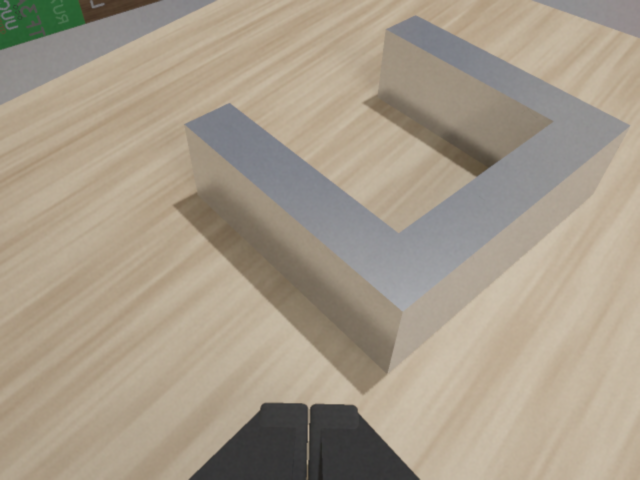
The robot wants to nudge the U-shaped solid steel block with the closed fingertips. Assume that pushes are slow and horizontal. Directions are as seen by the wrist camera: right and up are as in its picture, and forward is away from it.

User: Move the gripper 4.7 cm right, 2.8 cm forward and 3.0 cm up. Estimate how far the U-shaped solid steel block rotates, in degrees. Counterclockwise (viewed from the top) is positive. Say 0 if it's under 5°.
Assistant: 15

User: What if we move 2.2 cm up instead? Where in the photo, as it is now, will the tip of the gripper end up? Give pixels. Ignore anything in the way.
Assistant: (308, 319)
